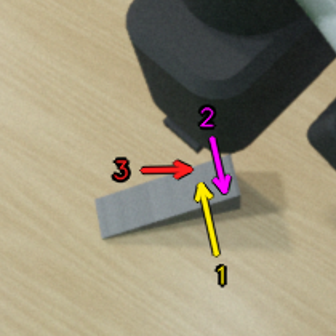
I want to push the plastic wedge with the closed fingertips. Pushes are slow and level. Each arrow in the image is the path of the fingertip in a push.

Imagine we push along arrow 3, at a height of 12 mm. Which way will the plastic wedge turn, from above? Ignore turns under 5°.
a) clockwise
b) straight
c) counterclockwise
b
